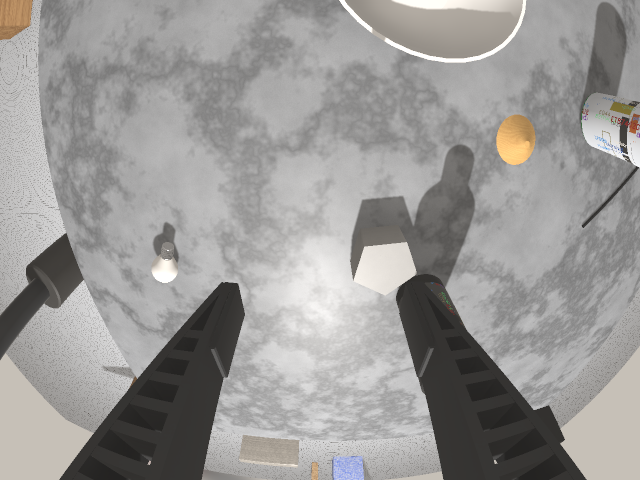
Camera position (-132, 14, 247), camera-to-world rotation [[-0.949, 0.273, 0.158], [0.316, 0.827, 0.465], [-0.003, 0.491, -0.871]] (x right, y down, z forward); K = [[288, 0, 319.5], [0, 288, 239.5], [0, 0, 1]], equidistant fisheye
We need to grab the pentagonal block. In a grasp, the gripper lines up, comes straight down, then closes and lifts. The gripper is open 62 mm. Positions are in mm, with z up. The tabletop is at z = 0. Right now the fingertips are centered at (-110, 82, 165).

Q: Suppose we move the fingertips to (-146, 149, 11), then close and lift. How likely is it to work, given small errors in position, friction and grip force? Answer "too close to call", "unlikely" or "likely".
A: likely
